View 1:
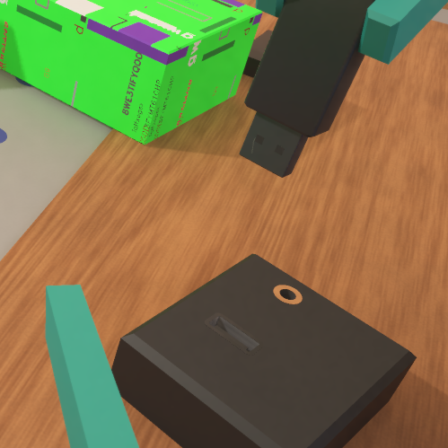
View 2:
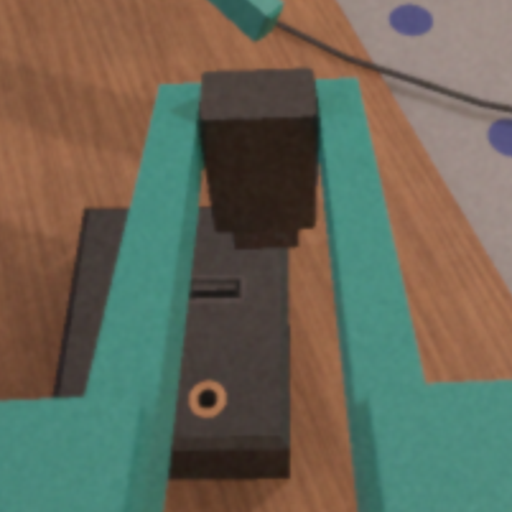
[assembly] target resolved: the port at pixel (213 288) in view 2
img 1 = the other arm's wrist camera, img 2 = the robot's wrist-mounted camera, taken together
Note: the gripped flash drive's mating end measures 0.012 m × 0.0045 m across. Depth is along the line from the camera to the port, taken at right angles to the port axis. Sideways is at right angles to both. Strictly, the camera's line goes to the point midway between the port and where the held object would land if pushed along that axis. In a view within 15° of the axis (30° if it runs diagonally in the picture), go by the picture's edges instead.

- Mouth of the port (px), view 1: [233, 333]
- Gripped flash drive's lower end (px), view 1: [264, 164]
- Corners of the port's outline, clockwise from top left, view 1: [208, 323], [219, 315], [259, 344], [249, 352]
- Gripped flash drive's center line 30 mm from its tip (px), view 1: [318, 41]
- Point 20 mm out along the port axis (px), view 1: [259, 272]
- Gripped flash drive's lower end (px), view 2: [266, 238]
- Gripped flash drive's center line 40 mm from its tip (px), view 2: [259, 127]
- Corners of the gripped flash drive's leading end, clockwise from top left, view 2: [234, 228], [298, 225], [299, 248], [234, 250]
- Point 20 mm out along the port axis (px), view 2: [207, 241]
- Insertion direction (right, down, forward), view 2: [0.00, 0.68, 0.73]
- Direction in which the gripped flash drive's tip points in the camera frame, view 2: [0.00, 0.60, 0.80]
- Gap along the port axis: 38.9 mm
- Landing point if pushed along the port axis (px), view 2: [270, 333]
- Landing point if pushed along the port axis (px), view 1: [217, 288]

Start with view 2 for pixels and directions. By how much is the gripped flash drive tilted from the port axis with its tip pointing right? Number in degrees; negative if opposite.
1

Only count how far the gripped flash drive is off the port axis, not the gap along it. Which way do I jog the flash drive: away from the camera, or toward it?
away

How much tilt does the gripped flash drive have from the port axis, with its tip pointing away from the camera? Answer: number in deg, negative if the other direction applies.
7

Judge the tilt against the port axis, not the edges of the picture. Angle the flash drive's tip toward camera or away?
toward

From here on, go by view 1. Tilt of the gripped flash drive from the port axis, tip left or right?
Left

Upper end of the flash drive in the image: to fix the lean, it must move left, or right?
left
